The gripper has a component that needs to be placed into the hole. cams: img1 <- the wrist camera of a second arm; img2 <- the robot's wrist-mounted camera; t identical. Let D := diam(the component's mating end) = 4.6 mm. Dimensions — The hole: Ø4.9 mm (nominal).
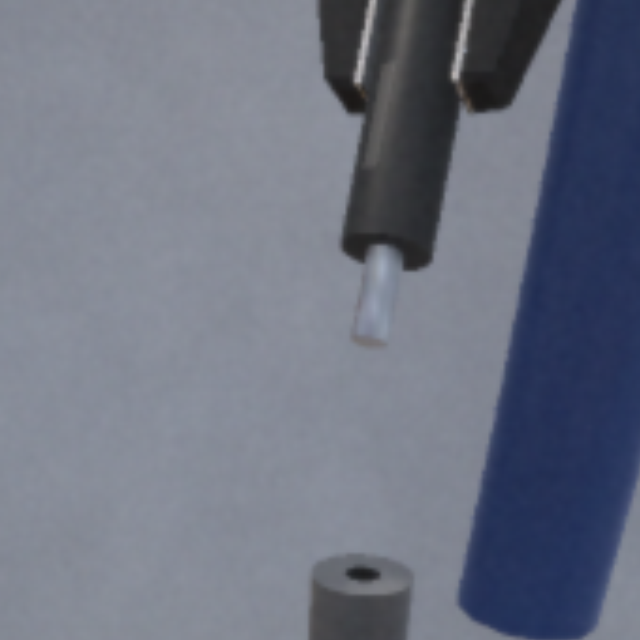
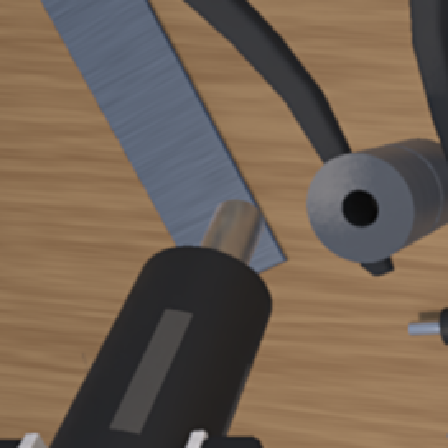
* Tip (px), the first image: [369, 342]
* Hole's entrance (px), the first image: [362, 574]
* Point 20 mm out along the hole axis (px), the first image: [373, 429]
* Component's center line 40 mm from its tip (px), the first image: [430, 13]
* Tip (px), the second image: [240, 217]
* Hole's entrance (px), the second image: [360, 208]
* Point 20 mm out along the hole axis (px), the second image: [294, 234]
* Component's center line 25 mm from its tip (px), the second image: [154, 414]
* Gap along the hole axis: 31.6 mm
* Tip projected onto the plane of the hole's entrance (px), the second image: [357, 180]
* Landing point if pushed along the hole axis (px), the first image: [352, 583]

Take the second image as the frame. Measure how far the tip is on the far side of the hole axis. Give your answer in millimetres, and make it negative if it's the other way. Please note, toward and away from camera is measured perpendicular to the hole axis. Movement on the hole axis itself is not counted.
-1.1

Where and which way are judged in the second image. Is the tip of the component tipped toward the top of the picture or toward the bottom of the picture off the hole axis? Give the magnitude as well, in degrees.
Up, 30.0°

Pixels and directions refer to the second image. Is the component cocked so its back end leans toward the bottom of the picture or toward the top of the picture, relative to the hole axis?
Down
